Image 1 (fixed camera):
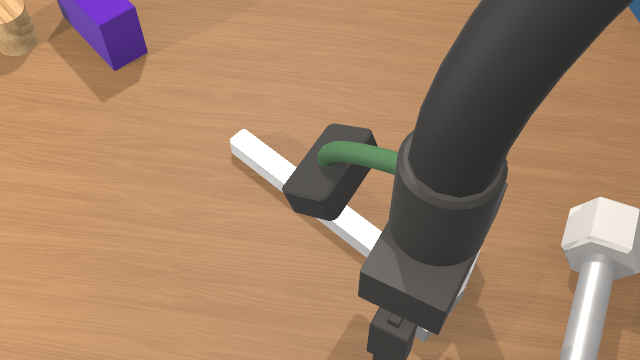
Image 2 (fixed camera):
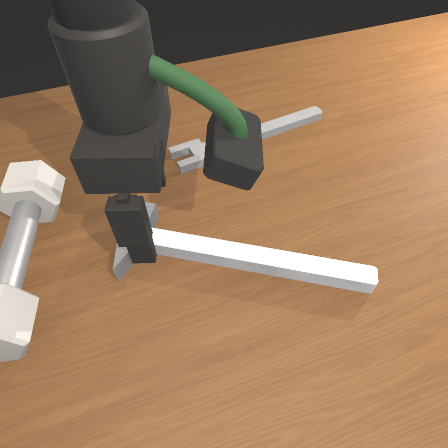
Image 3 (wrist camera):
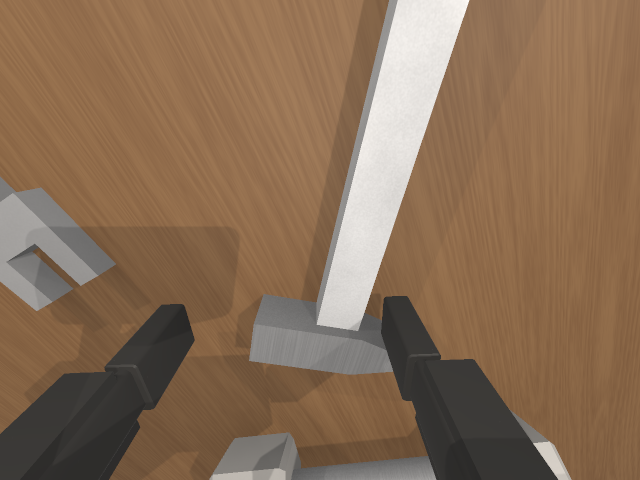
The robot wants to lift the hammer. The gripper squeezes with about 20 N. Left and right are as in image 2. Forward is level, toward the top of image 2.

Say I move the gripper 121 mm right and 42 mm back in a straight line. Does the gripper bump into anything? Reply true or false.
false
